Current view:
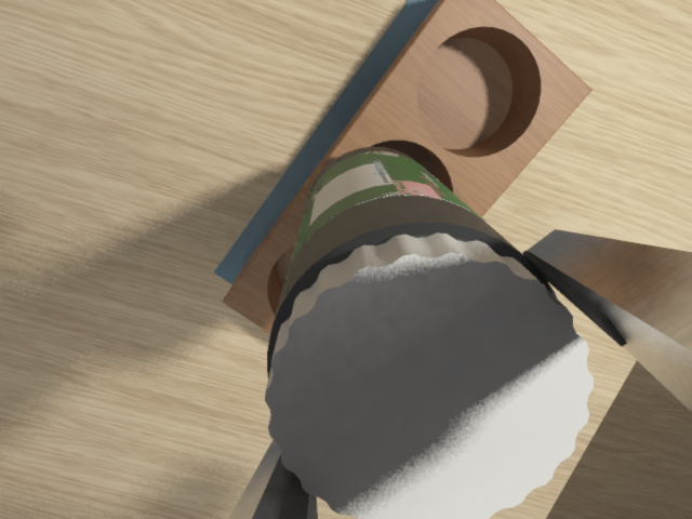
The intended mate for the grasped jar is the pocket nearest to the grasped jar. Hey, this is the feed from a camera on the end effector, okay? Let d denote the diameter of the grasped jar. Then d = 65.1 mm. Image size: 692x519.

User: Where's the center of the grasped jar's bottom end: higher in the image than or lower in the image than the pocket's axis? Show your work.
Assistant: Leading end at (372, 213), pocket at (395, 199)
Gap along the axis ≈ 42.3 mm
Pushed straight in, it lands at (368, 197)
Its miss has a component of 2.0 px toward the top of the picture
Scale that way ≈ 1.72 px/mm
Offset = 2.0 / 1.72 = 1.2 mm
So: Higher

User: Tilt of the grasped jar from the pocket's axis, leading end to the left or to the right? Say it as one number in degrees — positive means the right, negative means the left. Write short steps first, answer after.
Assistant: Leading end at (372, 213)
50 mm back along its center line: (381, 243)
If it were straight, that would be at (380, 241)
The difference has a component of 1.5 px to the right
At about 2.54 px/mm, that's 1.5 / 2.54 = 0.6 mm
Its tail end leans asin(0.6 / 50) = 1° that way, so its leading end points to the left
So: -1

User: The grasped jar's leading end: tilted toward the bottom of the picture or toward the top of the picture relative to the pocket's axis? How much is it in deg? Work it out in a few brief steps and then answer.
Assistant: Leading end at (372, 213)
50 mm back along its center line: (381, 243)
If it were straight, that would be at (380, 241)
The difference has a component of 1.8 px toward the bottom of the picture
At about 2.44 px/mm, that's 1.8 / 2.44 = 0.7 mm
Its tail end leans asin(0.7 / 50) = 1° that way, so its leading end points toward the top of the picture
So: 1° up
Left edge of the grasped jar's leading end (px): (310, 213)
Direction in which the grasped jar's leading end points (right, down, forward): [-0.02, -0.33, 0.95]
